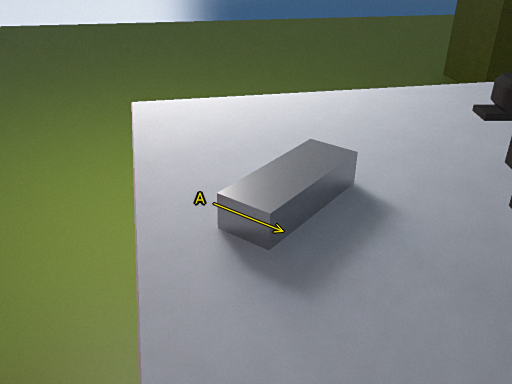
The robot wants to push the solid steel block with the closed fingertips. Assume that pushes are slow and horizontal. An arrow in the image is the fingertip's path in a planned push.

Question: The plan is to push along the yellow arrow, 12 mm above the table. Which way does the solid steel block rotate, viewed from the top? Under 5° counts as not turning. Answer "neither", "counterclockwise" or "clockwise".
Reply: counterclockwise
